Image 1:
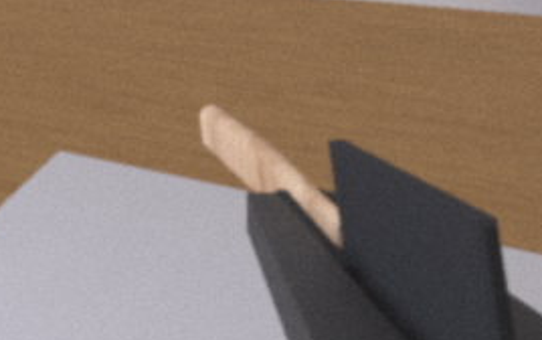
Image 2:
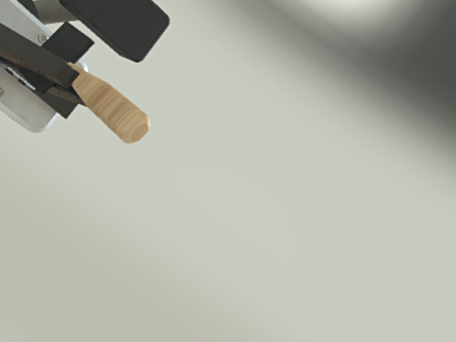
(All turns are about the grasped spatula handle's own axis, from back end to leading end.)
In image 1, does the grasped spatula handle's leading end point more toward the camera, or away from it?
Away
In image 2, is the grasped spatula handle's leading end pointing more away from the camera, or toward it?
Toward
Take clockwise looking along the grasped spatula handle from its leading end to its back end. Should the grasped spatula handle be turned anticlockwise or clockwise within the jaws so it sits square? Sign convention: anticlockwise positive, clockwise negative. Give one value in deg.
4
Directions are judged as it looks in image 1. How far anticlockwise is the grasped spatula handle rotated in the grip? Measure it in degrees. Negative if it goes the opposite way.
4
